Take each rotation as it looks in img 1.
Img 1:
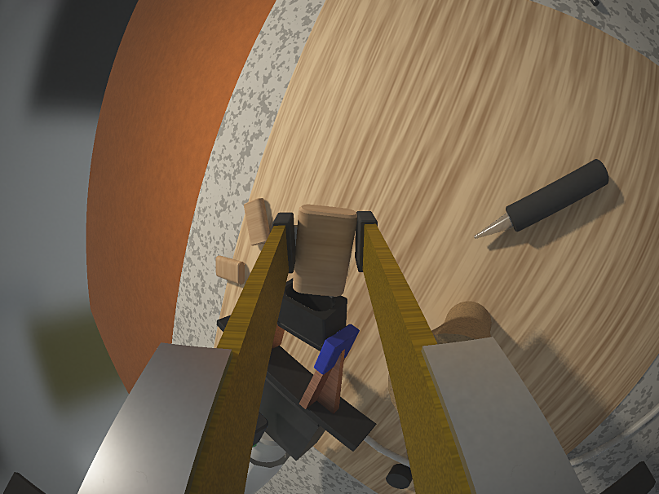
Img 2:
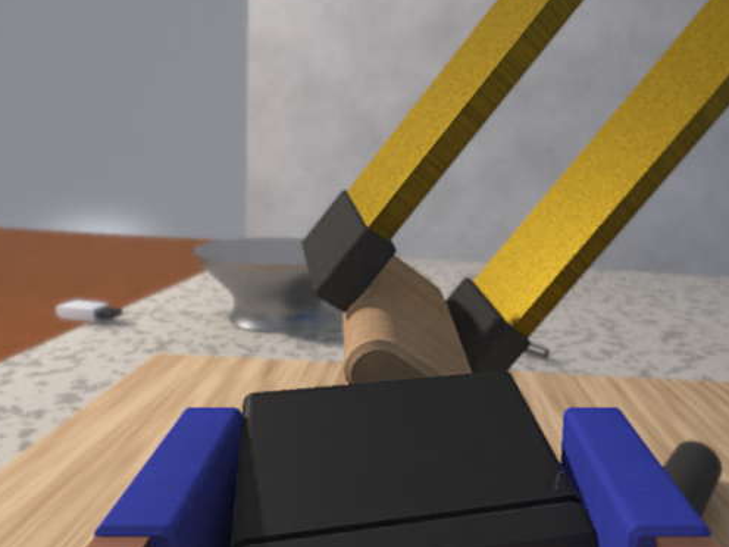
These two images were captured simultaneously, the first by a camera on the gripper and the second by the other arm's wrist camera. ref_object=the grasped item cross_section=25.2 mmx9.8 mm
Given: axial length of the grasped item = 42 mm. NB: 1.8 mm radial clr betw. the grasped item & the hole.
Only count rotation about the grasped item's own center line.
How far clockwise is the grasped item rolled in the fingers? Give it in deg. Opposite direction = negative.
0
